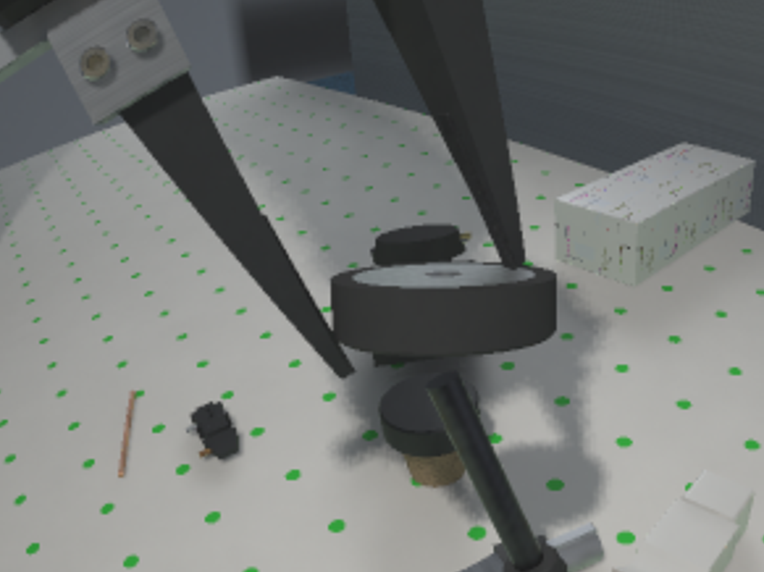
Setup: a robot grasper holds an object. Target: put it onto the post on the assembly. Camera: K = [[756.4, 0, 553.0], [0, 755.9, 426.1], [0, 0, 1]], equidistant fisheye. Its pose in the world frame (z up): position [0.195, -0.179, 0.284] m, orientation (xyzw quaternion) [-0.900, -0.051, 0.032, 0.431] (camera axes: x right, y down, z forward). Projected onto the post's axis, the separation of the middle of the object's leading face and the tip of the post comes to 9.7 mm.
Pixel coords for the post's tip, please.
(442, 379)
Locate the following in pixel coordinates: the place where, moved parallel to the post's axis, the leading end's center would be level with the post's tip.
(463, 373)
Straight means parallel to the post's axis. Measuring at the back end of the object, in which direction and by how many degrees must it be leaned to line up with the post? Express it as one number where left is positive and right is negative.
+23°
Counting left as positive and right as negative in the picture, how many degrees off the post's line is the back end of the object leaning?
-23°
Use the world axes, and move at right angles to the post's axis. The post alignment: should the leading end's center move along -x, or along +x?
-x
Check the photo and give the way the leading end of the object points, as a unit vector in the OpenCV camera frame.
[-0.02, 0.95, 0.32]
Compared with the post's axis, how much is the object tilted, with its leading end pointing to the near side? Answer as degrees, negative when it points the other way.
2
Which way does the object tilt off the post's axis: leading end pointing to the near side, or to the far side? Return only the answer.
near side
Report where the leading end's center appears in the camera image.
(444, 331)
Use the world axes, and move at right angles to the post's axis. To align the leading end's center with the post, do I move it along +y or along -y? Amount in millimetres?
-y, 0.3 mm
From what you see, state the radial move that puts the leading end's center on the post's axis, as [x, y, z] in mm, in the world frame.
[-4.5, -0.3, -1.7]
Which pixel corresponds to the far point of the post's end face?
(440, 374)
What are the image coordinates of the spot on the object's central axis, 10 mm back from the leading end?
(443, 282)
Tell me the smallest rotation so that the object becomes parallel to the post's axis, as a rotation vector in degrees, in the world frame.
[10, -19, 7]
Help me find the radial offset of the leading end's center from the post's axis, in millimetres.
4.8 mm
